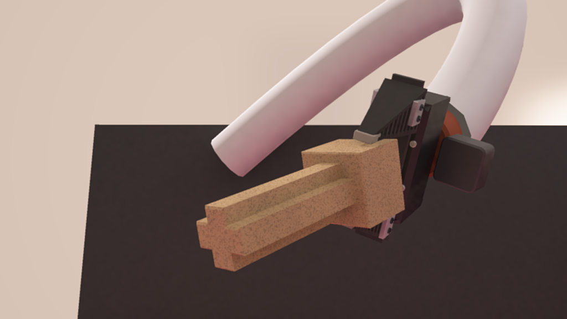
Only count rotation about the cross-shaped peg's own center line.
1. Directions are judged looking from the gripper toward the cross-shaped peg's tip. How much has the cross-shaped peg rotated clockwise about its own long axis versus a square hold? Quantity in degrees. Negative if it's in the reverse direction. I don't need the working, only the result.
19
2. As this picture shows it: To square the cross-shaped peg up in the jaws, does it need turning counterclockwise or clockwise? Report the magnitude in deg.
clockwise, 19°
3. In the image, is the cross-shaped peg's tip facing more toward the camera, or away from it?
toward
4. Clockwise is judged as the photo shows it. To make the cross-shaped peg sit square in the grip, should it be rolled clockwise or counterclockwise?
clockwise
